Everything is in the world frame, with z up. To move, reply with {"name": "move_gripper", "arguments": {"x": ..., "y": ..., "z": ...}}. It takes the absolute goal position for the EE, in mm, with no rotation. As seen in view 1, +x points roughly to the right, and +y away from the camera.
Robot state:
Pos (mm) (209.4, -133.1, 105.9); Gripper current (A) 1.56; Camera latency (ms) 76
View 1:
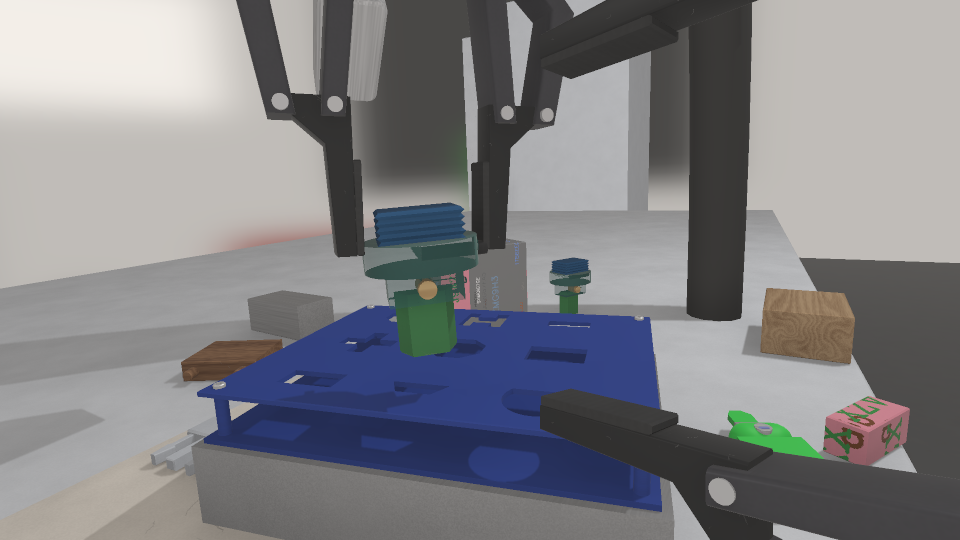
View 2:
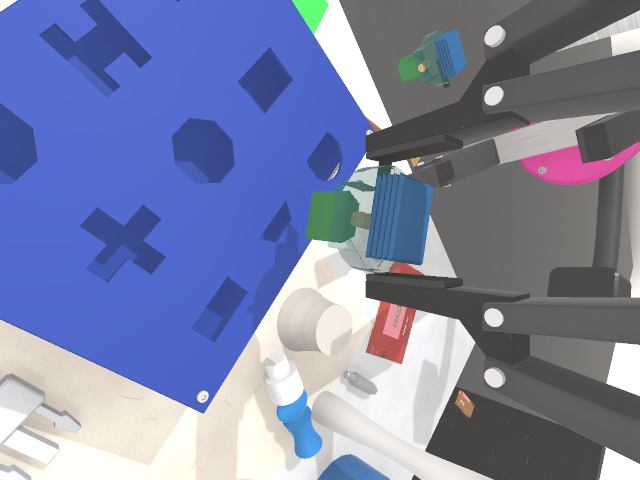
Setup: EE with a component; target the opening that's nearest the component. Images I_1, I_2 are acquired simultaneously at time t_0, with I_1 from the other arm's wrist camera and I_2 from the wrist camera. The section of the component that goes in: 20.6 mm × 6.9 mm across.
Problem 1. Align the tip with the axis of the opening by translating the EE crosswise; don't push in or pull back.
{"name": "move_gripper", "arguments": {"x": 203.3, "y": -127.0, "z": 105.9}}
